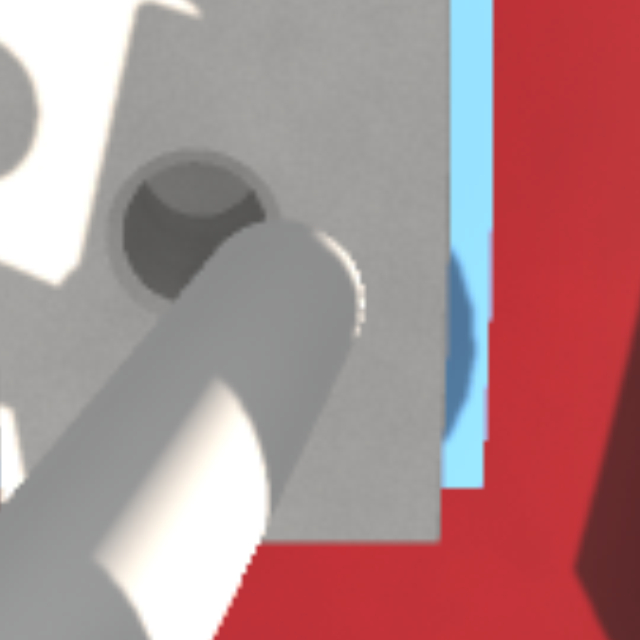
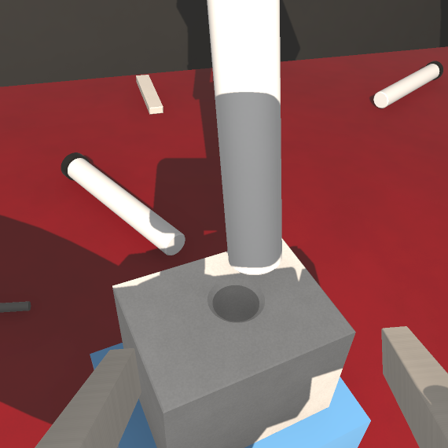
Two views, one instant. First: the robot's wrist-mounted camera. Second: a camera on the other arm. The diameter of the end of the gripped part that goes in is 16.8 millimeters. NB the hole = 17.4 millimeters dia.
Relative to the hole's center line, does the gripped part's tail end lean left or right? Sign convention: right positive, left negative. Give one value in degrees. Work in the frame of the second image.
-7
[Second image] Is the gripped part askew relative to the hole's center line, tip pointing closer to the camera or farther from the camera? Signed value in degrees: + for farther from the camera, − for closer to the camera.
-9
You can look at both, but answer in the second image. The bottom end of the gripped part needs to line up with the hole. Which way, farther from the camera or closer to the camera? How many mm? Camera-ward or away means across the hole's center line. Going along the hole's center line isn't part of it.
farther, 8.1 mm
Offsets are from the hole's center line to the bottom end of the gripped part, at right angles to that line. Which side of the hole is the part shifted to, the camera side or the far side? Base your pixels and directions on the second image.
The camera side, 8.1 mm.
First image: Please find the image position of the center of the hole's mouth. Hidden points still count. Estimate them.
(194, 237)
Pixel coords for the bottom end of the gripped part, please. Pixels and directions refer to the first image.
(284, 298)
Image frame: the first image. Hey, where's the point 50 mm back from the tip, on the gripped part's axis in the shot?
(169, 475)
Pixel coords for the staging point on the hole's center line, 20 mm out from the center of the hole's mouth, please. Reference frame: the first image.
(191, 279)
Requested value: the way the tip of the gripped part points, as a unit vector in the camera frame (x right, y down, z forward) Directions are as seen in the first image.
[0.36, -0.27, 0.89]
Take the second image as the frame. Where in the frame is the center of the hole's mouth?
(236, 299)
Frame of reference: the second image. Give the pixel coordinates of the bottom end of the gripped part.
(255, 260)
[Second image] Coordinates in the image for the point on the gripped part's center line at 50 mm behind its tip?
(248, 103)
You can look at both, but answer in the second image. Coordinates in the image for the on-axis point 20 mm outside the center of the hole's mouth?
(239, 261)
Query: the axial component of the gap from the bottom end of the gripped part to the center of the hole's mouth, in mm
29.4 mm
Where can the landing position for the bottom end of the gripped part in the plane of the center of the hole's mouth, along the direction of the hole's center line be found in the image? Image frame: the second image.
(248, 318)
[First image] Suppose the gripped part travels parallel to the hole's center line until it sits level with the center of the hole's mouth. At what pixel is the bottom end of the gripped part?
(276, 234)
